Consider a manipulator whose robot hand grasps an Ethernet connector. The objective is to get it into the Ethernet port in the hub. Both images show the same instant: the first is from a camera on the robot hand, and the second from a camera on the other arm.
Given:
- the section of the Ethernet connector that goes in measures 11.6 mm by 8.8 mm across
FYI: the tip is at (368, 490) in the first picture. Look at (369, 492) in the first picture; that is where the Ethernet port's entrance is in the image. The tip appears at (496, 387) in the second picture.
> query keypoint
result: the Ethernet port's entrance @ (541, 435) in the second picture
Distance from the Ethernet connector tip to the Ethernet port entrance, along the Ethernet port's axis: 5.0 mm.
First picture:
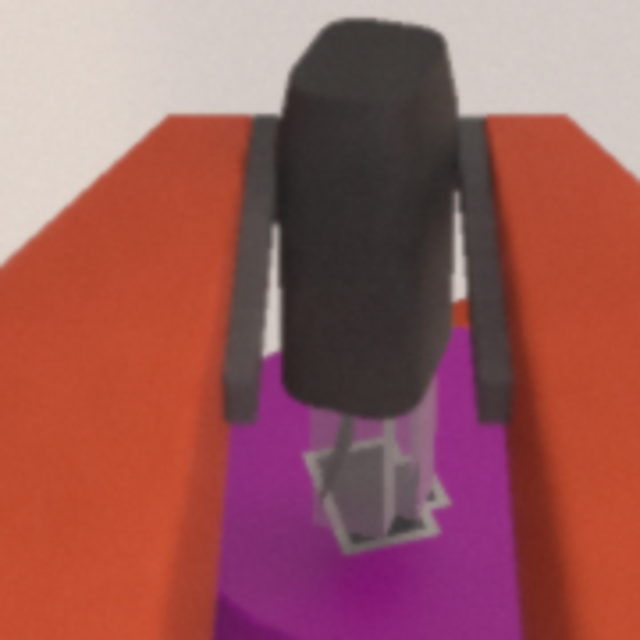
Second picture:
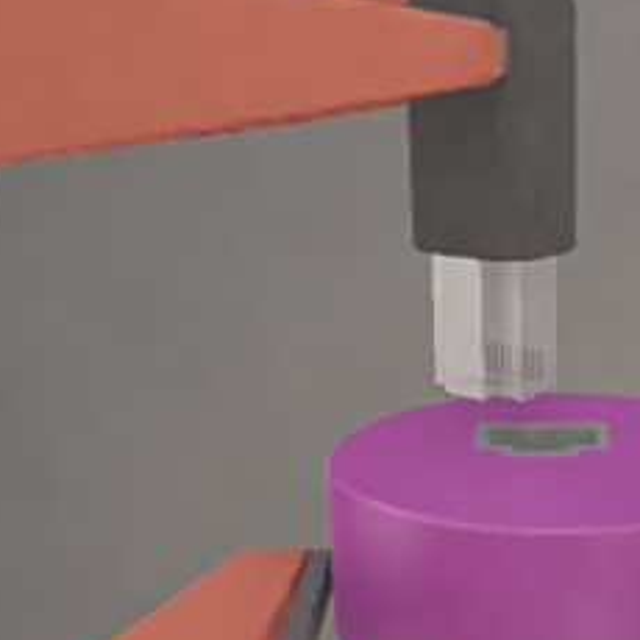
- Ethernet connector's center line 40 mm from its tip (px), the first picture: (368, 112)
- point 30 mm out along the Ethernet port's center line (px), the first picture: (370, 230)
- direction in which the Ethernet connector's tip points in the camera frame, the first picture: [0.00, 0.89, 0.46]
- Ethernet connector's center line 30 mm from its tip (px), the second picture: (492, 104)
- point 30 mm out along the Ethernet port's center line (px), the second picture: (540, 155)
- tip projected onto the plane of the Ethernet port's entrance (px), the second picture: (496, 431)
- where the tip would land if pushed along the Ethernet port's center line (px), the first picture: (367, 532)
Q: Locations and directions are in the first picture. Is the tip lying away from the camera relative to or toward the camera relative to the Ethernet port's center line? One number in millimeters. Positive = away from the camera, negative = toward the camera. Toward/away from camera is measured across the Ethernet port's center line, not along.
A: -5.3
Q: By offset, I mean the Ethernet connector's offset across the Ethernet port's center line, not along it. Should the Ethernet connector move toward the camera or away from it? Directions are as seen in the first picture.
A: away
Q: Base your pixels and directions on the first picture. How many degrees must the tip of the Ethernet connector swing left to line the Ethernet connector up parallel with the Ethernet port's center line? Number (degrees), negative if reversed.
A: 0
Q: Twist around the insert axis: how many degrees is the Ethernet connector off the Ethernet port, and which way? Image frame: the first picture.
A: 35°, clockwise
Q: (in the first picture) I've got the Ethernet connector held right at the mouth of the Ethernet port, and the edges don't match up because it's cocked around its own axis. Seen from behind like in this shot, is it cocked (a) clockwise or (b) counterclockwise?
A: a
